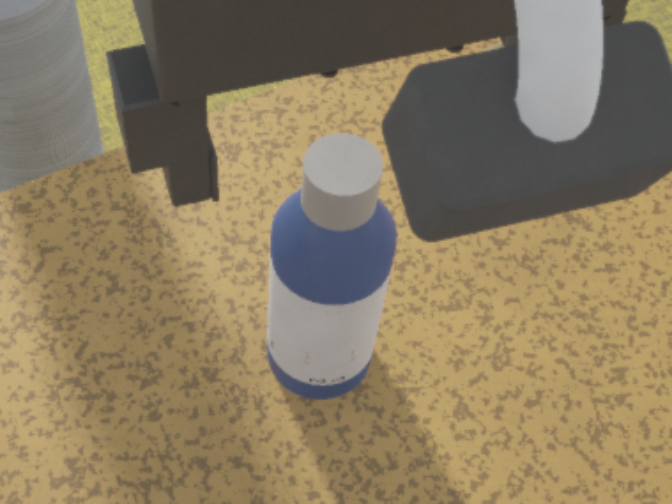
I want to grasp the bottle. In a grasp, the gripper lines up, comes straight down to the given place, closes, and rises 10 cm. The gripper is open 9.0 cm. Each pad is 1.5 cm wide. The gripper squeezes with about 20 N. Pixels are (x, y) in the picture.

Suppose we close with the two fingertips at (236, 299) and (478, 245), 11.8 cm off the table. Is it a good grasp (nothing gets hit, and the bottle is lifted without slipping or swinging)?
No
